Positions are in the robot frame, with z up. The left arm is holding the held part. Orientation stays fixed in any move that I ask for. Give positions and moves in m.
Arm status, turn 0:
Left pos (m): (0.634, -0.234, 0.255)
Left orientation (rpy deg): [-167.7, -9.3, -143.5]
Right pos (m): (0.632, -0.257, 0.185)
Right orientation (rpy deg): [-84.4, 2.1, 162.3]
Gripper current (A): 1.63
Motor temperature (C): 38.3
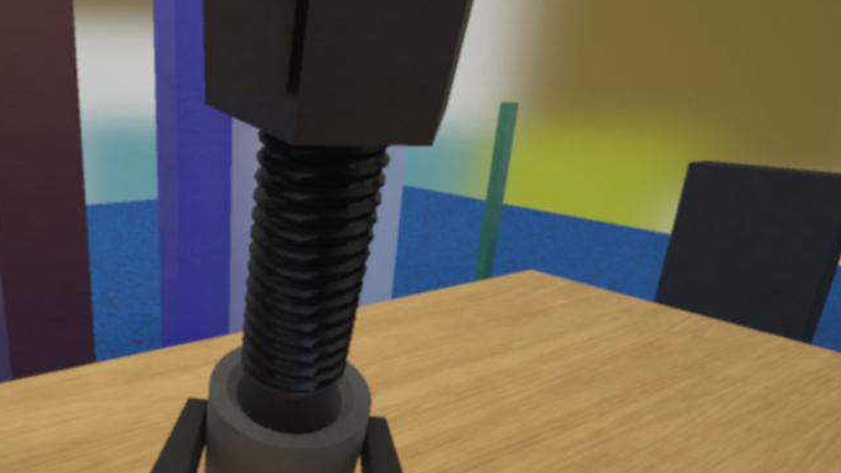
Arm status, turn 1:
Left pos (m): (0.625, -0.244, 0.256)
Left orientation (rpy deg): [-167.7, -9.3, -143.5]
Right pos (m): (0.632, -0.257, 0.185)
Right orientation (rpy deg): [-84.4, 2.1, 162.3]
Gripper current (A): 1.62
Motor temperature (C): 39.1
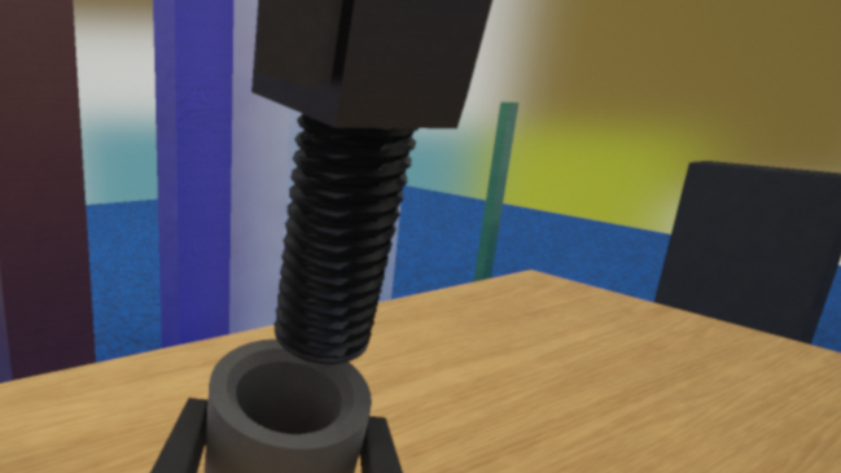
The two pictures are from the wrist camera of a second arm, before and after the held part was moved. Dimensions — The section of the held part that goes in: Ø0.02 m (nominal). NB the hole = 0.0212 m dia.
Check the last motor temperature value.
39.1 C
